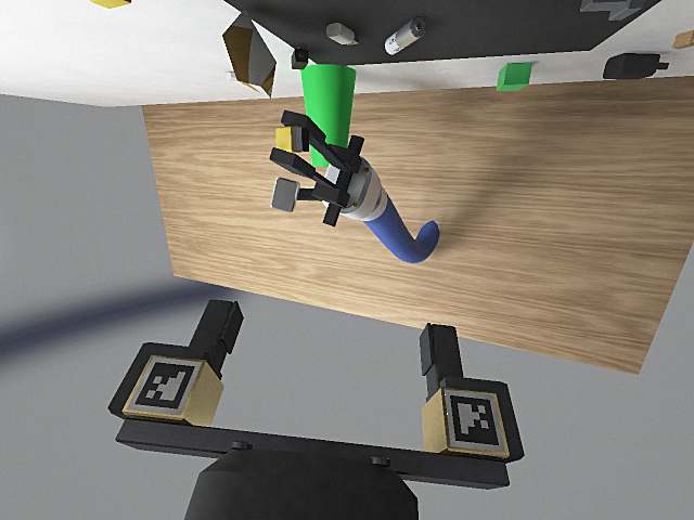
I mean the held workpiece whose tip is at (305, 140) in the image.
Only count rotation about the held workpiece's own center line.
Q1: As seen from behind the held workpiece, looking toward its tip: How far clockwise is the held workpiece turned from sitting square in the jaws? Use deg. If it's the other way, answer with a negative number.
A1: 22

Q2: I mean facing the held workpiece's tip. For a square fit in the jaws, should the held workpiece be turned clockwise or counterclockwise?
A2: Clockwise

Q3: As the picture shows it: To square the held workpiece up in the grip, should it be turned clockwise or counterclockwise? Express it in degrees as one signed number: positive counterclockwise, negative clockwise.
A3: -22
